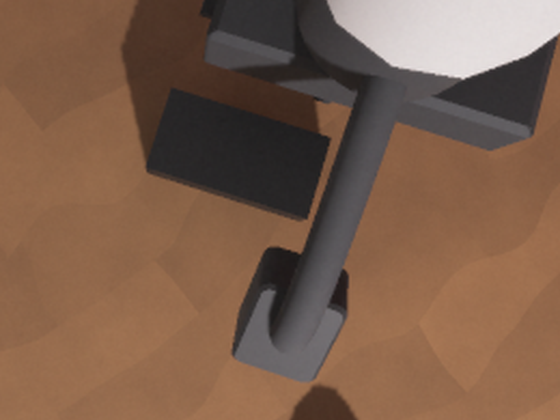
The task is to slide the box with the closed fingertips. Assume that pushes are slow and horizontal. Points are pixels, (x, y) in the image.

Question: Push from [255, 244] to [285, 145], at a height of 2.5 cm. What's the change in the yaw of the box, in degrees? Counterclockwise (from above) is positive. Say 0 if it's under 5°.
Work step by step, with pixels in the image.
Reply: In the image, it goes mostly up.
The center of mass is at [236, 155].
The push's line passes right of the center of mass.
Pushing up, right of the center of mass, turns it counterclockwise.
Answer: 42
